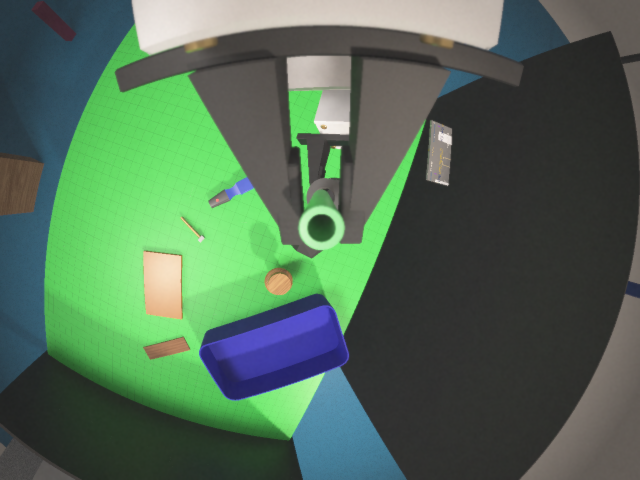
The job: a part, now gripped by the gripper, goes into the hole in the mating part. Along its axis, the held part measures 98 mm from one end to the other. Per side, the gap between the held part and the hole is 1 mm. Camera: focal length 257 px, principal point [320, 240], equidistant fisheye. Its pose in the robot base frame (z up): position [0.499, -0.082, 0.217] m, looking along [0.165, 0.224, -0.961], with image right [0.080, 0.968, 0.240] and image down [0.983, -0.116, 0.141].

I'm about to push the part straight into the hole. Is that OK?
Not yet. Tilt the part's rear end 4° toward the top of the picture and 19° further from the camera, pivoting on its tip. Move the part 1.7 mm further from the camera. Then guide it straight in.

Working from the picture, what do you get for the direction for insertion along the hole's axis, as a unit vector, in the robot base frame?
[0.00, 0.55, -0.84]

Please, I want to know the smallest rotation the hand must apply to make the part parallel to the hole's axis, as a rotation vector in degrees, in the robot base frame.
[19, -3, -2]

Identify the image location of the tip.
[321, 198]

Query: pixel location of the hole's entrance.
[324, 197]

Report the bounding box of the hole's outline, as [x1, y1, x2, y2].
[315, 188, 333, 207]

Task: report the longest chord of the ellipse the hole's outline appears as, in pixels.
19 px

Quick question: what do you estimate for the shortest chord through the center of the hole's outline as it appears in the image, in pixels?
18 px

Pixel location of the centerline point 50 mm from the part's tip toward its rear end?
[321, 206]

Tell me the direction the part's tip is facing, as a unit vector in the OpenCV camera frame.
[0.00, -0.23, 0.97]

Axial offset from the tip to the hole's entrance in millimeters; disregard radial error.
12.0 mm

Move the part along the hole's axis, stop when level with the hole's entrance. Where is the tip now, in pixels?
[327, 197]

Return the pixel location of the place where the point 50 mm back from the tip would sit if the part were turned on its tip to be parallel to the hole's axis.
[282, 201]
